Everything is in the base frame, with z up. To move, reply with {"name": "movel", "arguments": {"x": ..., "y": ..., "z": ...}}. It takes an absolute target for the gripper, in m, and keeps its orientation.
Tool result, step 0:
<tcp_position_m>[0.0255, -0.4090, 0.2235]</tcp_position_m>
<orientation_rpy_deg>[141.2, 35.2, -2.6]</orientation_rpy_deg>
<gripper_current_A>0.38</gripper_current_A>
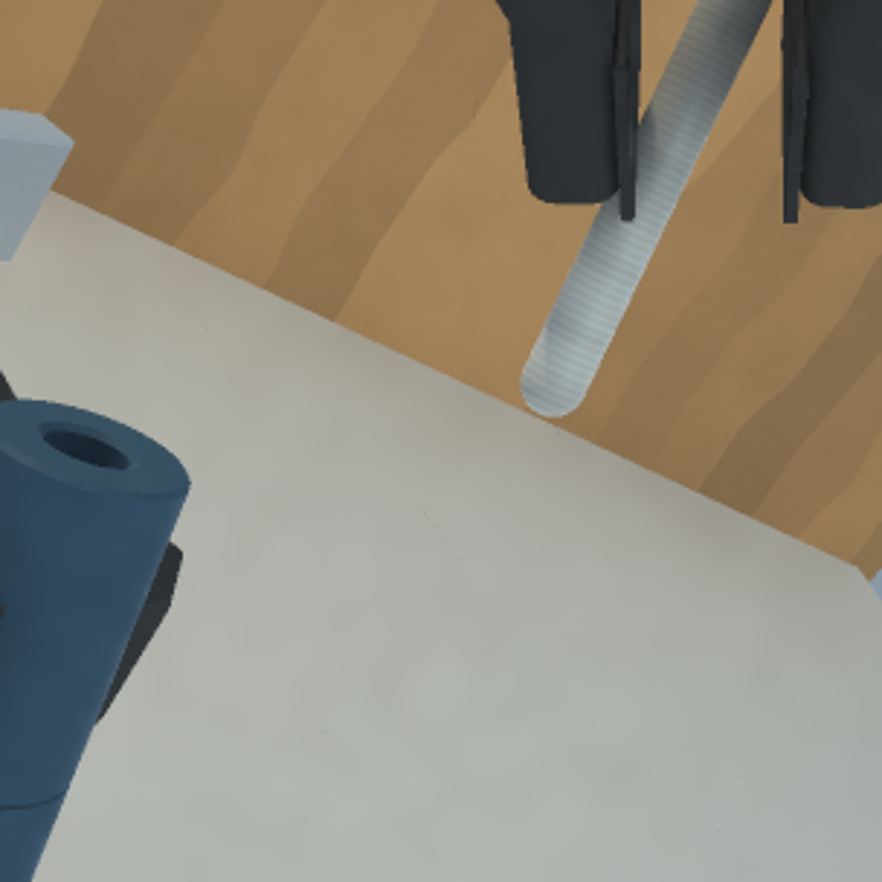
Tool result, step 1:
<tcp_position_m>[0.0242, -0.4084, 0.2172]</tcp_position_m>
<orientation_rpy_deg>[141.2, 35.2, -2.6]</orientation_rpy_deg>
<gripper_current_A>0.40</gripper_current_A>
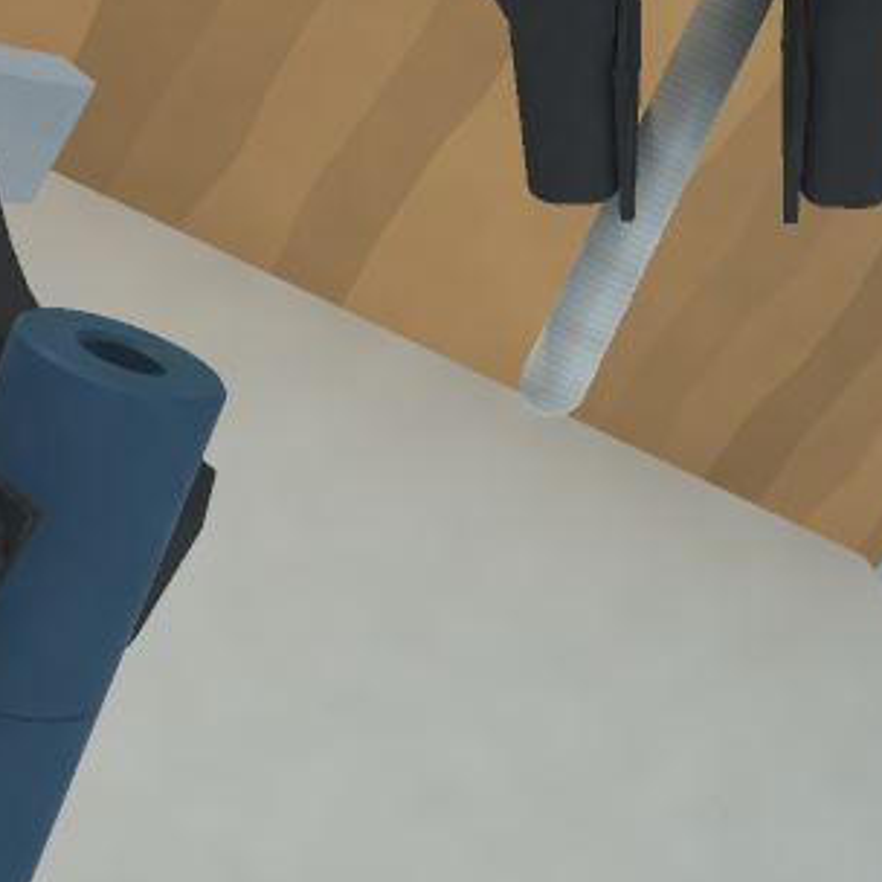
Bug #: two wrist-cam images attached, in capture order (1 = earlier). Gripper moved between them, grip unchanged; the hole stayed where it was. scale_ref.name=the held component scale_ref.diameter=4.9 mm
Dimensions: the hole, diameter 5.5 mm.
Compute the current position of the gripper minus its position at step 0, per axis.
[-0.0013, 0.0006, -0.0063]
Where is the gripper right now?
[0.0242, -0.4084, 0.2172]
